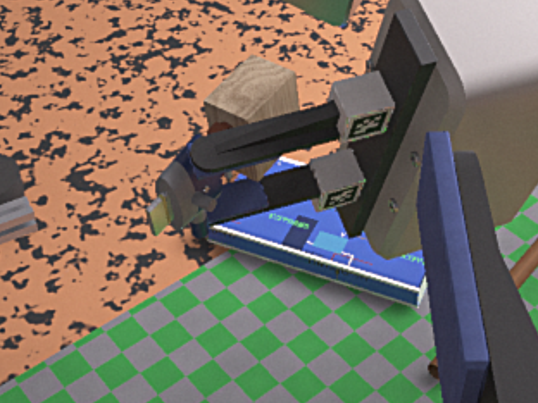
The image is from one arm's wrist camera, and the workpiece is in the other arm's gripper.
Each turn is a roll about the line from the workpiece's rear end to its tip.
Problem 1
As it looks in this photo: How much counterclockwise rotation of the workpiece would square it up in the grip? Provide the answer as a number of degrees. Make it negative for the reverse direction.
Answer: -18

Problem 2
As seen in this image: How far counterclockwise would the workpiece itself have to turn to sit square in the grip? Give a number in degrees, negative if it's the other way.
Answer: -18

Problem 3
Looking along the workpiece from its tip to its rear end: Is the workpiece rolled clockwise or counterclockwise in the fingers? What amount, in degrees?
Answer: counterclockwise, 18°
